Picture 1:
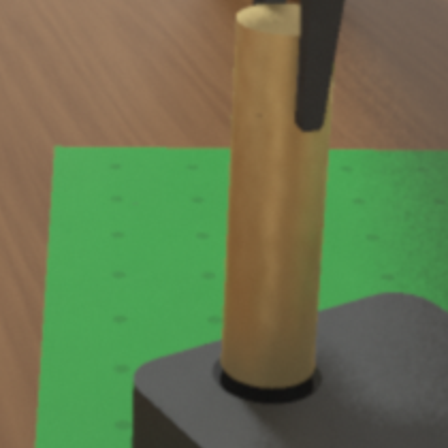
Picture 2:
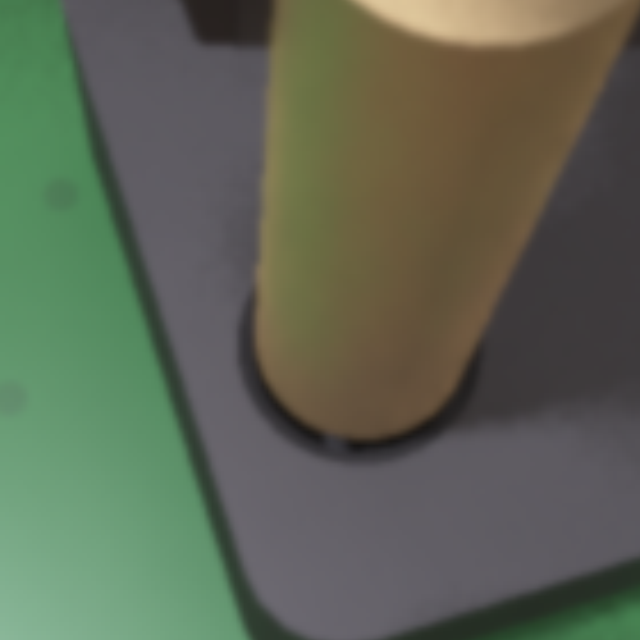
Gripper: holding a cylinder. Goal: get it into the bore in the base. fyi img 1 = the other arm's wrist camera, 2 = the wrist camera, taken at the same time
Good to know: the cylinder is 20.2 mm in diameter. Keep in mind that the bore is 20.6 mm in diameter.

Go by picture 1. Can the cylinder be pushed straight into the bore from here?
Yes. It's lined up and straight, so guide it straight in.
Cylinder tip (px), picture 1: (267, 362)
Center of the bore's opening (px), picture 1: (266, 374)
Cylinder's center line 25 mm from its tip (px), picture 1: (273, 259)
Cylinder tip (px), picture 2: (361, 336)
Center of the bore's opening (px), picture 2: (359, 345)
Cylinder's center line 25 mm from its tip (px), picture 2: (385, 243)
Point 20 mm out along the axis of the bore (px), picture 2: (377, 276)
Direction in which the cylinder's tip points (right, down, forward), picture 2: [0.00, 0.23, 0.97]
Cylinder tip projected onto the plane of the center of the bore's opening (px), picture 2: (359, 345)
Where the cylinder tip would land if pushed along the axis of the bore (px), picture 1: (266, 374)
